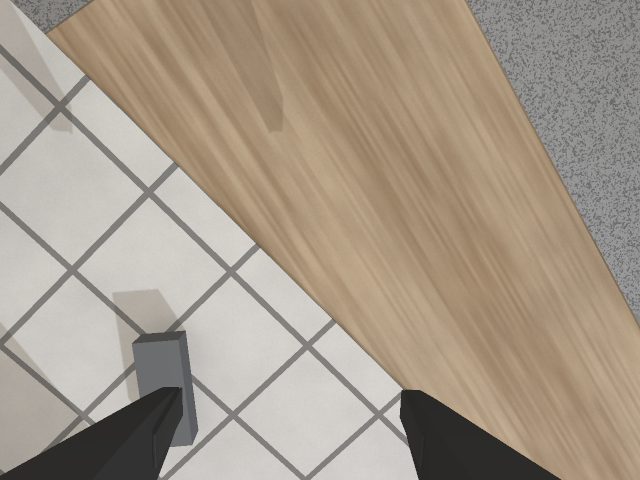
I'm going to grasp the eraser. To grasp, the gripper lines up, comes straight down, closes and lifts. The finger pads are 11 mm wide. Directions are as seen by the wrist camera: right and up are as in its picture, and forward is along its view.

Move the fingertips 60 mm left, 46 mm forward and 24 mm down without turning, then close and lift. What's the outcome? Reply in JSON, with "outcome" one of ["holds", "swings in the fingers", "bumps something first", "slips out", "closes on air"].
{"outcome": "holds"}

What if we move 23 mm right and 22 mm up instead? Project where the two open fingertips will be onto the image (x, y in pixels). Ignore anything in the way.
[247, 339] and [463, 342]

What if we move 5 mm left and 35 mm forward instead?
[199, 370] and [374, 372]

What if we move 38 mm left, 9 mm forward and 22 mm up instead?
[90, 331] and [297, 335]

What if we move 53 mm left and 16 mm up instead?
[32, 356] and [253, 359]

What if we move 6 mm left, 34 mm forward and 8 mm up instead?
[196, 351] and [372, 354]

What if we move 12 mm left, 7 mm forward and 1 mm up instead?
[156, 392] and [365, 394]
